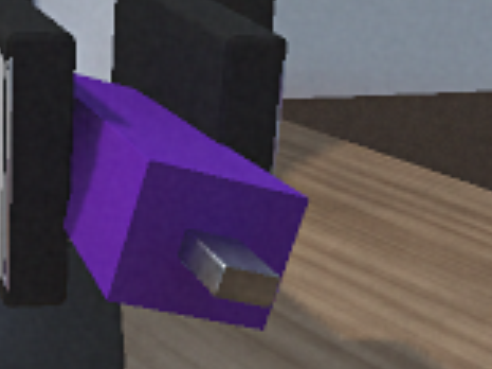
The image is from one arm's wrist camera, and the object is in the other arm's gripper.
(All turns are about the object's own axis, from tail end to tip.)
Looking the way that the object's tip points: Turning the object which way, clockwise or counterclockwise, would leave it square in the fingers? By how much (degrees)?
14° clockwise
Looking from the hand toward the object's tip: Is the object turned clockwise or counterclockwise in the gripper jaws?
Counterclockwise
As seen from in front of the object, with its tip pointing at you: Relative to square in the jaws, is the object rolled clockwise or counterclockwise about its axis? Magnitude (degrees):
14° clockwise
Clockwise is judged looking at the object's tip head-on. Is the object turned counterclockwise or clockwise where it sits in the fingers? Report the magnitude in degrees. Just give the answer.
14° clockwise
